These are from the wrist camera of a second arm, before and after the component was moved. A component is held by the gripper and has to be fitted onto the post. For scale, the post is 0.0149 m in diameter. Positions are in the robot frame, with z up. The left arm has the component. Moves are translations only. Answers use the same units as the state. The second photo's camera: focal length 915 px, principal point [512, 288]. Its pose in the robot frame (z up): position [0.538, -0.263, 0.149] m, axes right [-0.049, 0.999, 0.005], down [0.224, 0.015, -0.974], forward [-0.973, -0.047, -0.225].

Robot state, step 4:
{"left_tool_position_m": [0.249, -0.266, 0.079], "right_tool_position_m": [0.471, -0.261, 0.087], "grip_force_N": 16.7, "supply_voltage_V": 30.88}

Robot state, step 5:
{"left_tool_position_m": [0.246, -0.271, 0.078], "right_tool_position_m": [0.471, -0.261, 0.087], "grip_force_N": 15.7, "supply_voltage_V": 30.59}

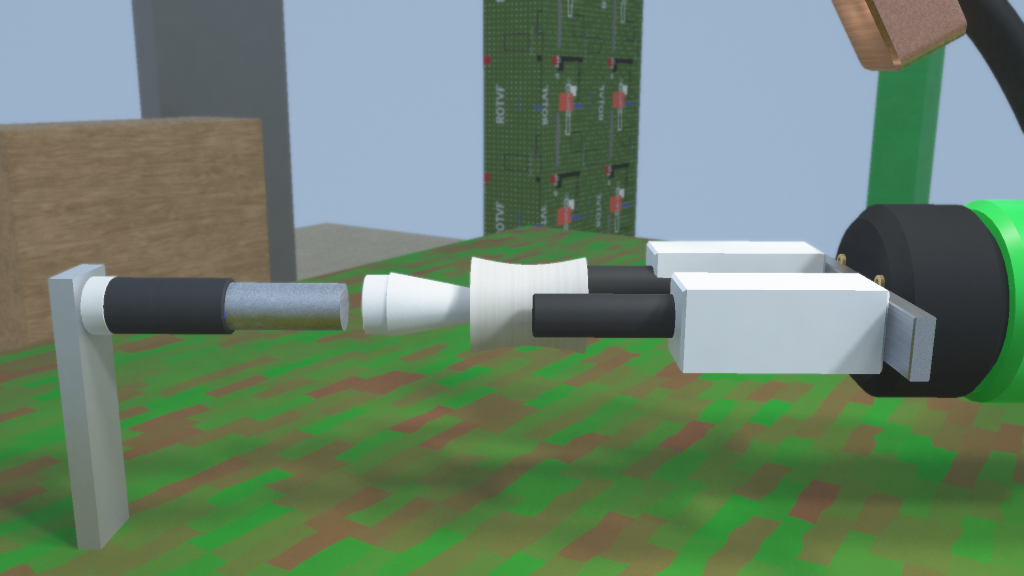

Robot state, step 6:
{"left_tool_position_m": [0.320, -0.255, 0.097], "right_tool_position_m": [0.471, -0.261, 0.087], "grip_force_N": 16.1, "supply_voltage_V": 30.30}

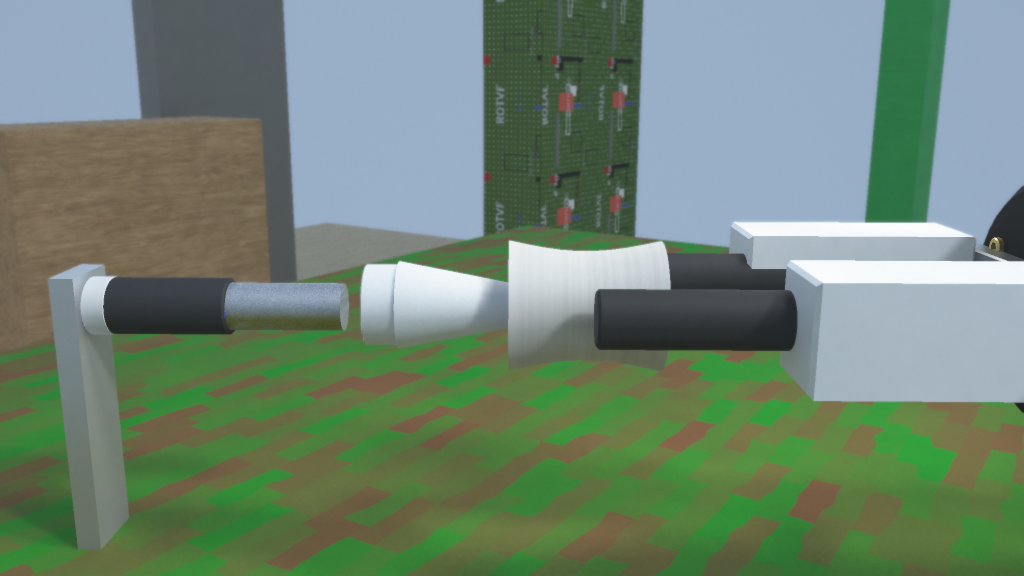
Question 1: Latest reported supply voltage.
30.30 V
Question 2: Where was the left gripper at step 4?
[0.249, -0.266, 0.079]
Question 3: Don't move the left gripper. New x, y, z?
[0.320, -0.255, 0.097]
